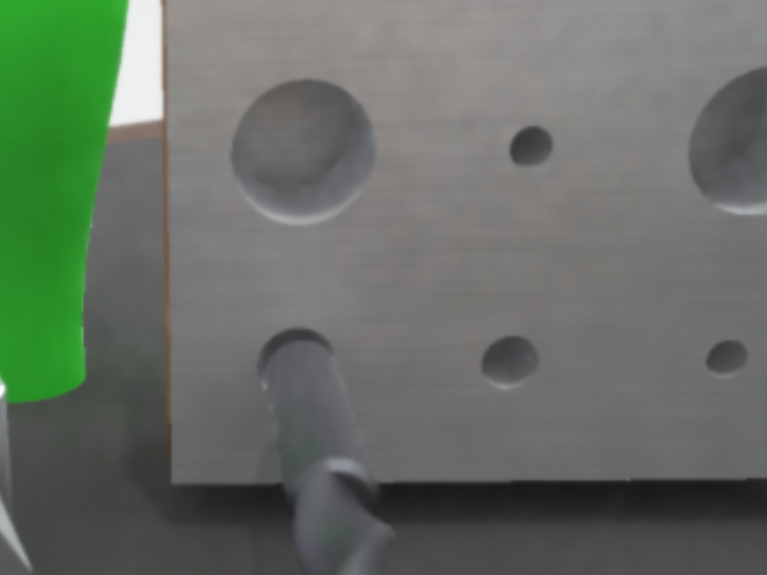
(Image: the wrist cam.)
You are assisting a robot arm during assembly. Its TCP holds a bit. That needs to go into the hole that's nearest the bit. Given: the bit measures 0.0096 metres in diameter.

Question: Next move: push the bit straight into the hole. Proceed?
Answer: Yes. It's lined up and straight, so guide it straight in.
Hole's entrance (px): (296, 365)
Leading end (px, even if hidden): (300, 372)
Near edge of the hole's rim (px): (287, 329)
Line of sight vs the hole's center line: 19.9°
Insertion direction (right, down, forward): [0.05, -0.41, 0.91]
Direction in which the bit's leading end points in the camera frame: [0.05, -0.41, 0.91]
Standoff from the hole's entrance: 3 mm
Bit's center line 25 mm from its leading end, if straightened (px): (319, 445)
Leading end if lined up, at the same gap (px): (298, 373)
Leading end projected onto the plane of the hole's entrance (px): (298, 365)
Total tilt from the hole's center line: 0.0°
